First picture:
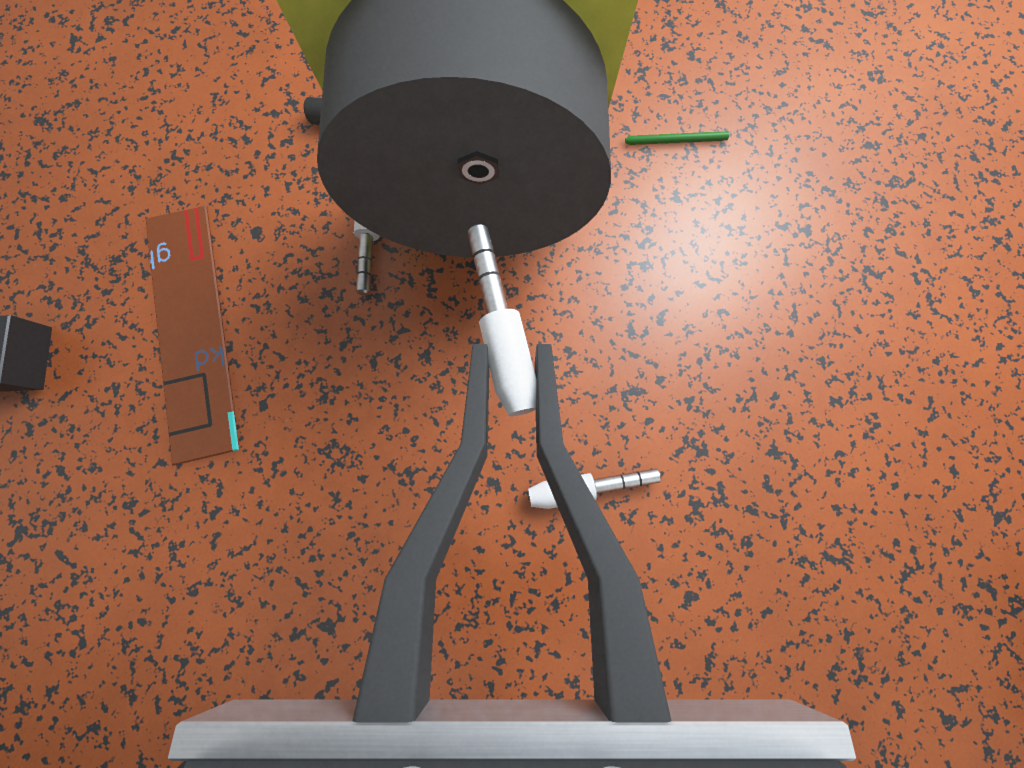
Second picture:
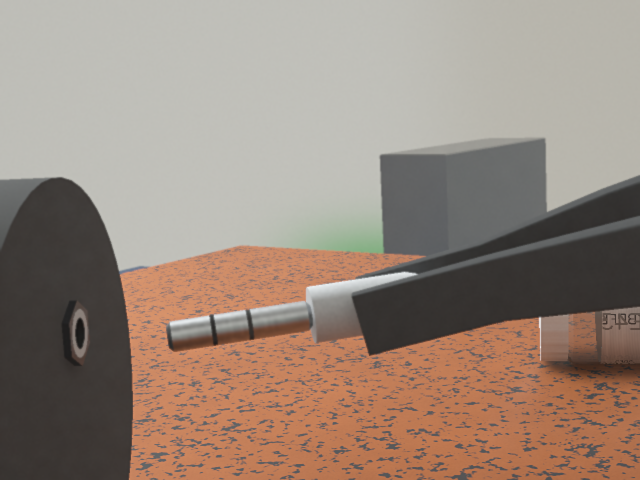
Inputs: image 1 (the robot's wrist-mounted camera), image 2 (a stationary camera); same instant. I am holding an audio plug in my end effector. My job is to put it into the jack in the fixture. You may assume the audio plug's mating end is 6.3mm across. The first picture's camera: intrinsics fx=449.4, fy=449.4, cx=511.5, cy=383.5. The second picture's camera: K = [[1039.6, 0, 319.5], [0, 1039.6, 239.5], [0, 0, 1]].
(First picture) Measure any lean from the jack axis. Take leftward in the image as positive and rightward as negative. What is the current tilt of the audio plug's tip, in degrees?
13°
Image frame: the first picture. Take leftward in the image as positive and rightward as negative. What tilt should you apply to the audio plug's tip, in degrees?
-13°
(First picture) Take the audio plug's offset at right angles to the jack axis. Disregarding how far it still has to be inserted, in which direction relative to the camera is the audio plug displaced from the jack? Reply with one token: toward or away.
away
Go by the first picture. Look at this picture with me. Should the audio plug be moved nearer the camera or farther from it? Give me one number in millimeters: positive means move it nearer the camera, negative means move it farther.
+1.4 mm
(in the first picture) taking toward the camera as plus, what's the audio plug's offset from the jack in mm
-1.4 mm
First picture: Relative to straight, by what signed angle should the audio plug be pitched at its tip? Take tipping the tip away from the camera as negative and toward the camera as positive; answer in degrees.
+6°
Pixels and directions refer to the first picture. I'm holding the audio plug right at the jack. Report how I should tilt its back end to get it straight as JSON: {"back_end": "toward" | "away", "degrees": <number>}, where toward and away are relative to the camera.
{"back_end": "away", "degrees": 6}
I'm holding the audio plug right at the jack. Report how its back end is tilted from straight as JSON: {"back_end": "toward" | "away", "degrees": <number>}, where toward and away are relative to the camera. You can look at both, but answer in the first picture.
{"back_end": "toward", "degrees": 6}
